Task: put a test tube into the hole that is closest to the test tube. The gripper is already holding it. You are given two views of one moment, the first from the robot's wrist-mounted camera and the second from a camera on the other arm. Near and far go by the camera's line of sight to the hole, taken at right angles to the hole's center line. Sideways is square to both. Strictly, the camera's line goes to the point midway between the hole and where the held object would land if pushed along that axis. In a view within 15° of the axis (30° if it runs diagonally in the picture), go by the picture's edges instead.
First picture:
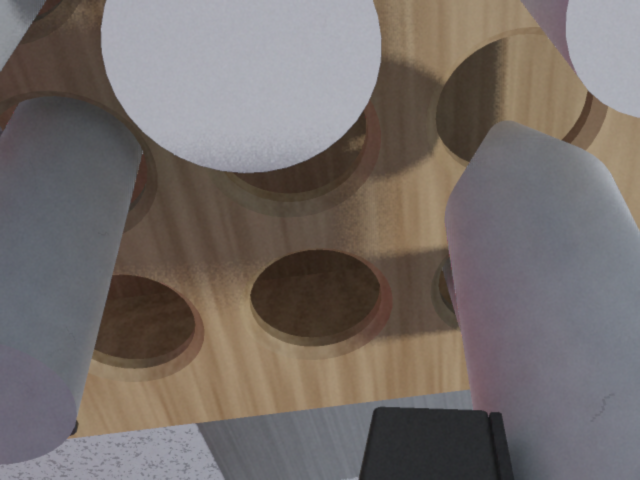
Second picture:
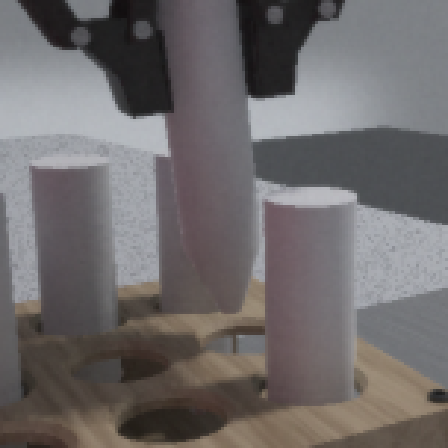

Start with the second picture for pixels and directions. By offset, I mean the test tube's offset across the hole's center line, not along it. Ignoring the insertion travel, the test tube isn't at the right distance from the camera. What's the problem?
It's too close to the camera.

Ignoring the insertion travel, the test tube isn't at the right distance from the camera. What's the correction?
Move it farther from the camera.

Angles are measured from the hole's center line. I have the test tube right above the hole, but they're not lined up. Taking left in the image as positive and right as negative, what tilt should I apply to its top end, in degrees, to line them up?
-6°

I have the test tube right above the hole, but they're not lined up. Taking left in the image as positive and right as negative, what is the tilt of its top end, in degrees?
6°

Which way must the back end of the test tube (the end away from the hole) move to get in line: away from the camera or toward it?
Away from the camera

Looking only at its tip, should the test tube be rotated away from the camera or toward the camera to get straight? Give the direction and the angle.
Toward the camera, 2°

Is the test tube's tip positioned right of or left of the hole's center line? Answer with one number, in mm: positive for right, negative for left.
-4.2

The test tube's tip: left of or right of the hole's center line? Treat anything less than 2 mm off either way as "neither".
Left
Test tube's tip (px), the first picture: (505, 136)
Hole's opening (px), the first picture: (517, 114)
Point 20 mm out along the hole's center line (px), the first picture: (554, 181)
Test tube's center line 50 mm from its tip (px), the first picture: (581, 380)
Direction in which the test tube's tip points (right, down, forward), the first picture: [0.04, -0.61, 0.79]
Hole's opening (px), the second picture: (246, 335)
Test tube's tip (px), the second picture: (231, 311)
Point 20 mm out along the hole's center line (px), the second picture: (245, 270)
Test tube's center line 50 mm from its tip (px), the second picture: (210, 142)
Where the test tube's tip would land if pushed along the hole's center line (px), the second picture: (231, 336)
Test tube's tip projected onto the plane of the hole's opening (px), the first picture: (493, 111)

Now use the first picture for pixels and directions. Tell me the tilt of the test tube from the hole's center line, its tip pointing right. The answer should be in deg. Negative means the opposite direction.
5

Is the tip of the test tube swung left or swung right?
It's swung right.
